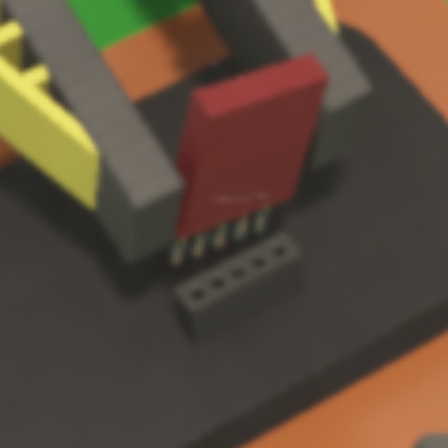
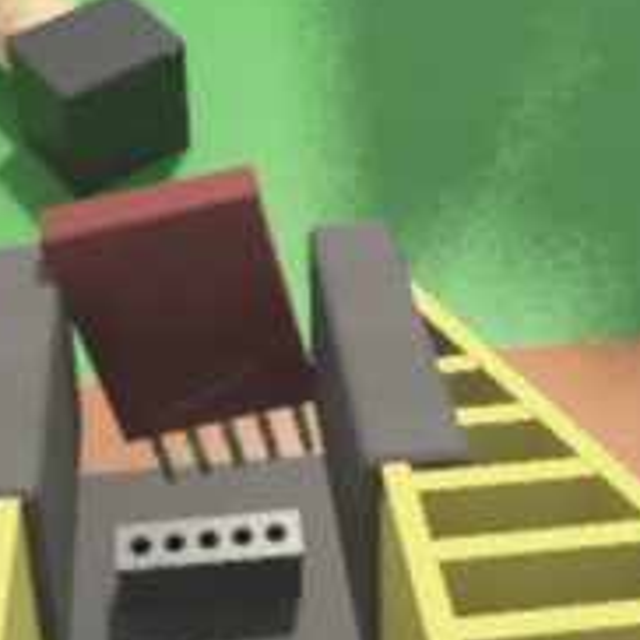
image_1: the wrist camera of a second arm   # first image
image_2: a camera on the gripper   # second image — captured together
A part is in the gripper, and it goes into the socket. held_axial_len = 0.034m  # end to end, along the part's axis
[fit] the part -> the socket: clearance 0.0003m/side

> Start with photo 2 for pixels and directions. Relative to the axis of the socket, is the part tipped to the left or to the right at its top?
Left
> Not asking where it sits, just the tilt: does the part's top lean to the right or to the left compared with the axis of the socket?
Left
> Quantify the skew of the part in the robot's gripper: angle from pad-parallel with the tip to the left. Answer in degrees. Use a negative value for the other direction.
-12
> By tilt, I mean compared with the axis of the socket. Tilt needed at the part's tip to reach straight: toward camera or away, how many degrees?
Away, 7°
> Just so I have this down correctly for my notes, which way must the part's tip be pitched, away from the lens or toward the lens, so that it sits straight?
Away
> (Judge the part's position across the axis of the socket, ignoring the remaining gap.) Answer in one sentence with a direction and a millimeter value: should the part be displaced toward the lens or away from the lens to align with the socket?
It should be displaced 1.7 mm toward the lens.
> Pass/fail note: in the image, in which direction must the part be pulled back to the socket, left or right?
Left
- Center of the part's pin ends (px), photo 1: (217, 244)
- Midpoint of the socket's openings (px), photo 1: (238, 271)
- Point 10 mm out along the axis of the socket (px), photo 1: (233, 228)
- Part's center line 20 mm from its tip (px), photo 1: (243, 153)
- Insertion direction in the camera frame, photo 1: [-0.02, 0.55, 0.83]
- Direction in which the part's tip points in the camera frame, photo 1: [-0.26, 0.55, 0.79]
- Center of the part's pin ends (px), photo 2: (240, 463)
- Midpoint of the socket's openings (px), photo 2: (208, 539)
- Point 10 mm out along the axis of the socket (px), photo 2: (204, 484)
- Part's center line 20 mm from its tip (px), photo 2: (188, 320)
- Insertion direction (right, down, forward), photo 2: [-0.02, 0.71, 0.70]
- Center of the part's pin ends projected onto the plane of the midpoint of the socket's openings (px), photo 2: (242, 522)
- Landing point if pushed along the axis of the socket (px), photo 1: (222, 289)
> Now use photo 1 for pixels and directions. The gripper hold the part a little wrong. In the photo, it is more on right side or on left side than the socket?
Left side
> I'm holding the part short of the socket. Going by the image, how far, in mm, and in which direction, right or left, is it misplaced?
2.5 mm, left
